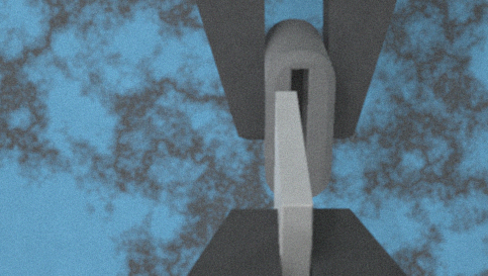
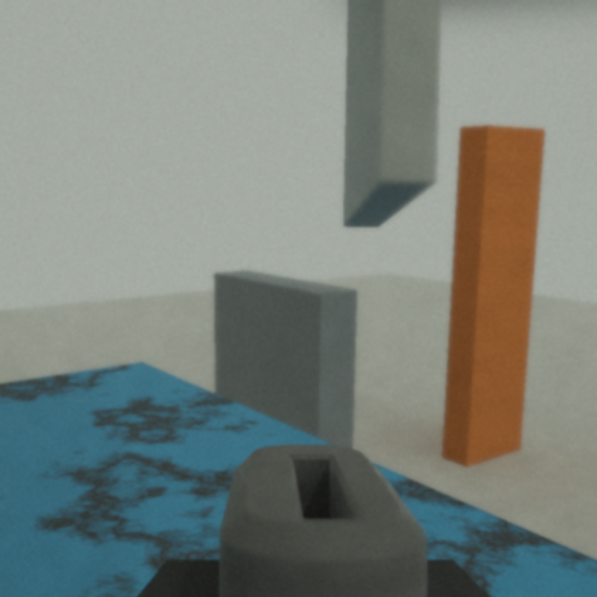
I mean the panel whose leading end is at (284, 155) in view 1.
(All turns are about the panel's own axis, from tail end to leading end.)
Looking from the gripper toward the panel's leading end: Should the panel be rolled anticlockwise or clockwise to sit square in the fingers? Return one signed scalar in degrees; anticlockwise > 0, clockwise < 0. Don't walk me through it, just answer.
0

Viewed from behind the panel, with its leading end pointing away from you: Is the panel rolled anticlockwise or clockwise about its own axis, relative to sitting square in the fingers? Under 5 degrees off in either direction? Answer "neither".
neither
